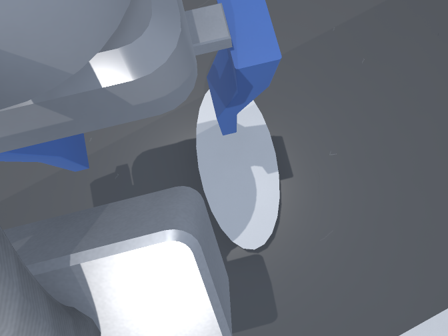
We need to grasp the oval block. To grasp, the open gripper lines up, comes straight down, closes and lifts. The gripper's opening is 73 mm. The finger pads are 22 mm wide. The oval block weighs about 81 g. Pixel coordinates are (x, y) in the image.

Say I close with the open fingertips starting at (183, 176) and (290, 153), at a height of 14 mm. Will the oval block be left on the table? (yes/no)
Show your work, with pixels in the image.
Way in: clear.
The fingers overlap it by 6 mm from their tips.
Width at the pads: 50 mm
Once gripped, the pads press on it head-on.
Weight: about 81 g
Center of mass: (238, 164), 2 mm horizontally from the middle of where it's gripped
The pads can hold that.
Answer: no
